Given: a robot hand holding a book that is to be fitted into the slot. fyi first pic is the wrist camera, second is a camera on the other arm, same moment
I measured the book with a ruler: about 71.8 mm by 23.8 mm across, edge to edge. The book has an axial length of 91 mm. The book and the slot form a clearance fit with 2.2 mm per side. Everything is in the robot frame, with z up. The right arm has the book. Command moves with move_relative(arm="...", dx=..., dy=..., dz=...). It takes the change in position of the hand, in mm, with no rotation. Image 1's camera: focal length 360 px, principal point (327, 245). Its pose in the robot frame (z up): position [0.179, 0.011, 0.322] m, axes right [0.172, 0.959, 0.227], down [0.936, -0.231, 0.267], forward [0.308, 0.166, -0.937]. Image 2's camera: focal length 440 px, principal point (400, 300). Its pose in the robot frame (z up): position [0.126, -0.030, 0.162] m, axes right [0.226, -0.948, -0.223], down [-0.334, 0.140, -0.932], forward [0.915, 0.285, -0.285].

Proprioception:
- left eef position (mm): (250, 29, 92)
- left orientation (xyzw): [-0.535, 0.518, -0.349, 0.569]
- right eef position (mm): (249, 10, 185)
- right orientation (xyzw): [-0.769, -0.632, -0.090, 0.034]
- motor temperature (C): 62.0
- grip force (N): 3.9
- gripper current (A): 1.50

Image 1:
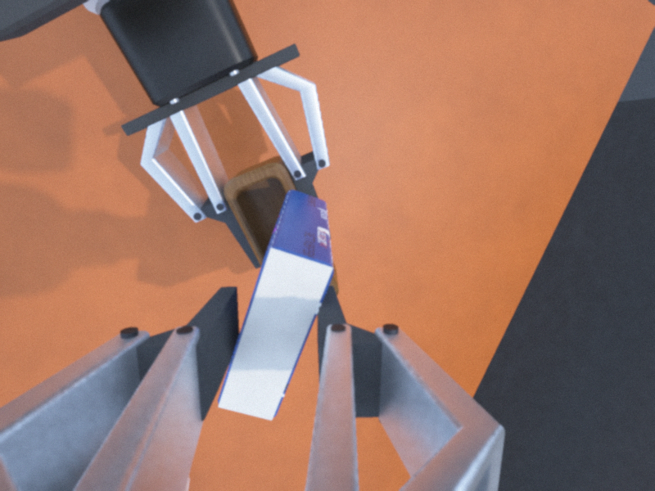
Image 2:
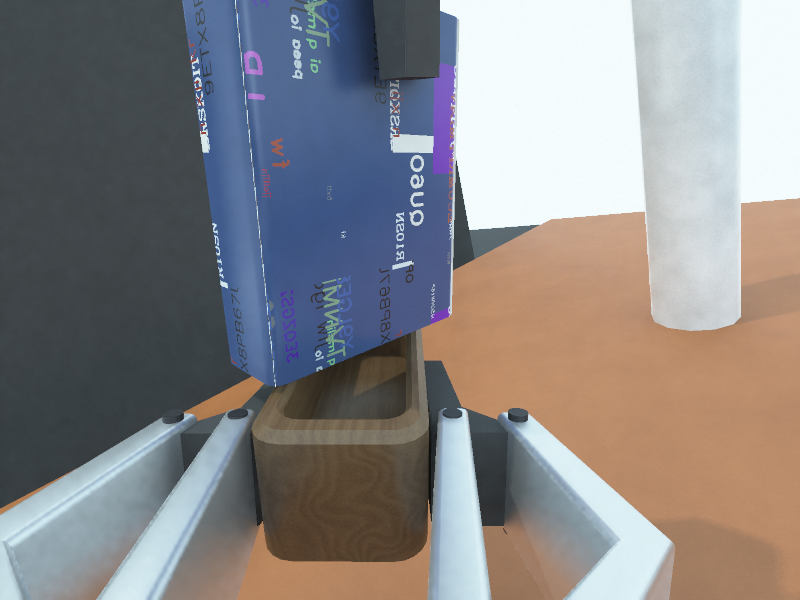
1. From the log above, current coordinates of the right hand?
(249, 10, 185)
